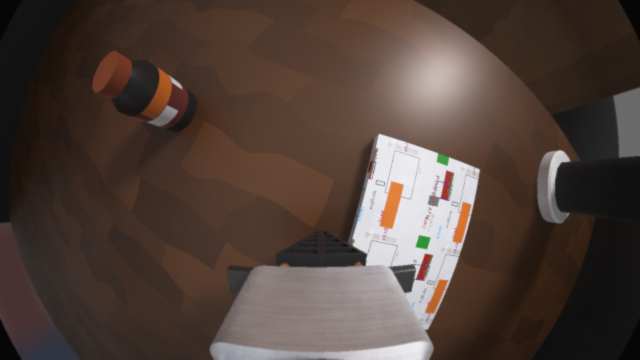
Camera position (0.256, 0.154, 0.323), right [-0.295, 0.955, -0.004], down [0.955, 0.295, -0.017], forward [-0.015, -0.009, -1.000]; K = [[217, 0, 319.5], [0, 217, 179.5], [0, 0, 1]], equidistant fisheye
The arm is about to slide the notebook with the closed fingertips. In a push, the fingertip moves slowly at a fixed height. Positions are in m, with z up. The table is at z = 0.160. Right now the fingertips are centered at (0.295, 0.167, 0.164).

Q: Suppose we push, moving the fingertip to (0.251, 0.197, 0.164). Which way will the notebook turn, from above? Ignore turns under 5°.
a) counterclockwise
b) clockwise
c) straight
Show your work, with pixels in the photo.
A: The push goes from (321, 238) to (376, 194).
In the photo, it goes mostly right.
The center of mass is at (409, 245).
The push's line passes above the center of mass.
Pushing right, above the center of mass, turns it clockwise.
Answer: b

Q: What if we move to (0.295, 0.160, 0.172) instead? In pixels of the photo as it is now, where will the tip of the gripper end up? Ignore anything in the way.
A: (312, 238)
